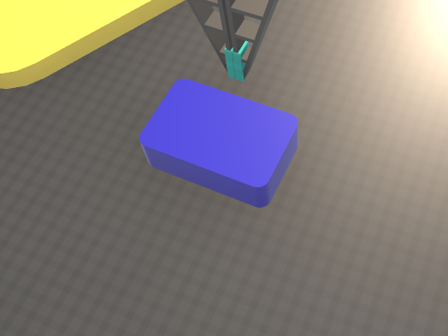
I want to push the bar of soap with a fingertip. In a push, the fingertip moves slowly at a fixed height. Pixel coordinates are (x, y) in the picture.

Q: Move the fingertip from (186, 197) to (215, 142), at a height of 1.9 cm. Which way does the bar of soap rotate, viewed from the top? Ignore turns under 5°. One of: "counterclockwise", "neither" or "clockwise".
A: neither
